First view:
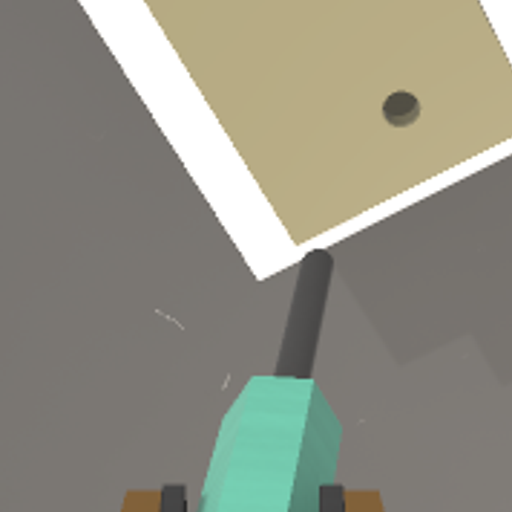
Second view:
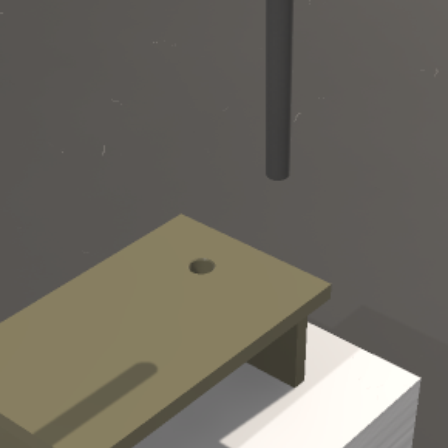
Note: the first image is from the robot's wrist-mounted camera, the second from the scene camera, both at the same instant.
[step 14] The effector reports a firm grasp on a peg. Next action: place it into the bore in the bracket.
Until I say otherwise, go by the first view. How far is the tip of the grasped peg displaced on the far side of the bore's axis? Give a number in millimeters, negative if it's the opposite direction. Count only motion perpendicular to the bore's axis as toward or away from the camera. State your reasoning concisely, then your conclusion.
The first view: tip at (317,263), bore at (400,109)
The second view: tip at (277,174), bore at (201,265)
Let g be the gap along the axis, d the offset away from the first view's camera, and s the offset to the right in the first view
s ≈ -12.8 mm
In the first view it looks 16.1 mm out along the axis: 0.4 g + 0.91 d + 0.07 s = 16.1
In the second view it looks 14.9 mm out along the axis: 0.82 g + 0.25 d + 0.51 s = 14.9
Solving: g = 23.6 mm, d = 8.3 mm
=> 8.3

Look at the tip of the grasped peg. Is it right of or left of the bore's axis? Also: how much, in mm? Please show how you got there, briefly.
Tip at (317,263), bore at (400,109)
Gap along the axis ≈ 23.4 mm
Pushed straight in, it lands at (312,179)
Its miss has a component of 96.7 px left
Scale that way ≈ 7.57 px/mm
Offset = 96.7 / 7.57 = 12.8 mm
=> 12.8 mm left

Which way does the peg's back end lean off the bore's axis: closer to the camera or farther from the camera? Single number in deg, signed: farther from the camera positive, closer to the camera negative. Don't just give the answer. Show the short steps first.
If it were straight, the peg would be seen about 29° from end-on
It's seen about 25° from end-on
Its back end leans 29 - 25 = 4° closer to the camera, so its tip points farther from the camera
=> -4

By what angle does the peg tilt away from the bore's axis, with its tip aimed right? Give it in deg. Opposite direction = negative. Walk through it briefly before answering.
Tip at (317,263)
50 mm back along its center line: (269,480)
If it were straight, that would be at (334,509)
The difference has a component of 59.6 px left
At about 10.27 px/mm, that's 59.6 / 10.27 = 5.8 mm
Its back end leans asin(5.8 / 50) = 7° that way, so its tip points right
=> 7
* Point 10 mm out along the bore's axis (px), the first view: (406,141)
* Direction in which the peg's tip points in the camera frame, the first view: [0.13, -0.52, 0.85]
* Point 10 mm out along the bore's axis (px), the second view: (200,219)
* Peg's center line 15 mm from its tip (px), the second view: (278,97)
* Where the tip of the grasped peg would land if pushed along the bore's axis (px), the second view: (274,289)
